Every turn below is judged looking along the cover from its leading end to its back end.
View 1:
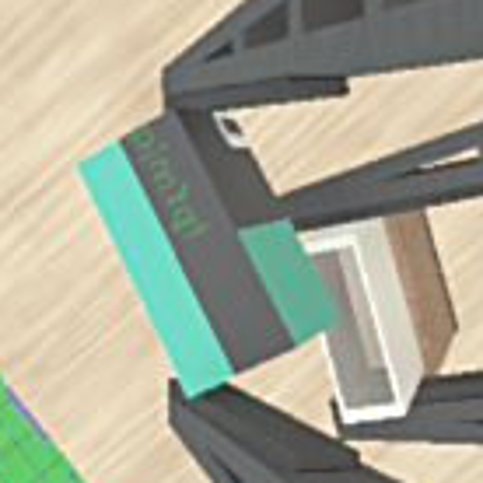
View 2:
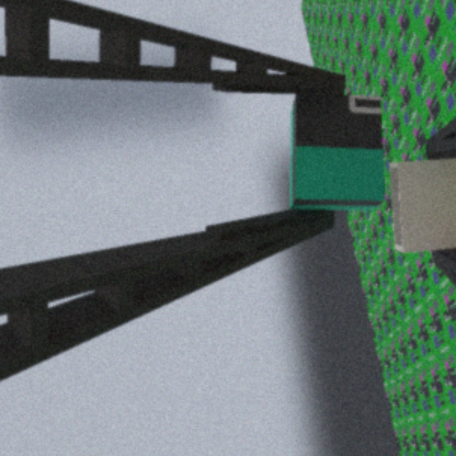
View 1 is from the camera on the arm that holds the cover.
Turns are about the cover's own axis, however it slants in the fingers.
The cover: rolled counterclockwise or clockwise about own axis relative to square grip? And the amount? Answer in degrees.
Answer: Clockwise, 27°
